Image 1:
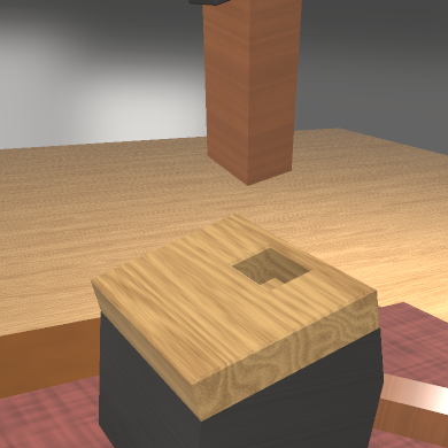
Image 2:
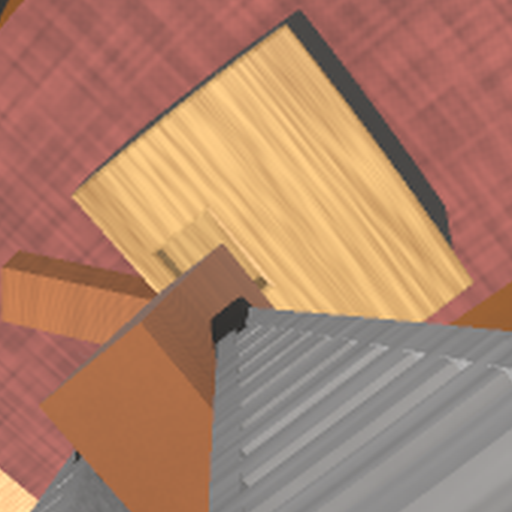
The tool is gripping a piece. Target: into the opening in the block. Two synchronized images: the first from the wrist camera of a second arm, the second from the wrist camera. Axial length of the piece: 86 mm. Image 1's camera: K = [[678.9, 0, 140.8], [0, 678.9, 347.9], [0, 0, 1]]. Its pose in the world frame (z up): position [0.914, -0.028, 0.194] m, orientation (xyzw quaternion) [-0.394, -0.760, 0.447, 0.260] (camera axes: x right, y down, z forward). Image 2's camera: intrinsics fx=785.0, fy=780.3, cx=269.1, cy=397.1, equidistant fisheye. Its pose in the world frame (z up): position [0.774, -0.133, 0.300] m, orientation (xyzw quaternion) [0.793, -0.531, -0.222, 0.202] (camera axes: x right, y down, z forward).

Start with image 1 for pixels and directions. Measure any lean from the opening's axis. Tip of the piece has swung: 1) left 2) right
1
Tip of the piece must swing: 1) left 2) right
2
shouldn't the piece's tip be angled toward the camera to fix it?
yes
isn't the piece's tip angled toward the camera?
no
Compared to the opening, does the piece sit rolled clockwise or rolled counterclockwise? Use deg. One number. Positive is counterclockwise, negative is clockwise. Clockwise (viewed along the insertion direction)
0
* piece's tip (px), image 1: (248, 163)
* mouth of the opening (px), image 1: (269, 266)
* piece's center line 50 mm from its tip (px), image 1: (250, 18)
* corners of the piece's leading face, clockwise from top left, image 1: (207, 156), (248, 142), (291, 171), (247, 186)
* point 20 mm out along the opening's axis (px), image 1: (262, 221)
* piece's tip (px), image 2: (228, 312)
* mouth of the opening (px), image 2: (213, 269)
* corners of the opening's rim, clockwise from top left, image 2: (155, 253), (207, 211), (269, 285), (218, 325)
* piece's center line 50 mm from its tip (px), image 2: (197, 370)
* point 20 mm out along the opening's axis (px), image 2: (217, 286)
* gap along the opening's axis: 0.0441 m
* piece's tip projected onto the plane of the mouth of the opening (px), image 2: (217, 269)
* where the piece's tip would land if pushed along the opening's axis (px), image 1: (266, 266)
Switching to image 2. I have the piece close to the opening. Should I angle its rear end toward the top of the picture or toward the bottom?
Bottom
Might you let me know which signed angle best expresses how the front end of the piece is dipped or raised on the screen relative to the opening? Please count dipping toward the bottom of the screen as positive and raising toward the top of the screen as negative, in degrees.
+5°
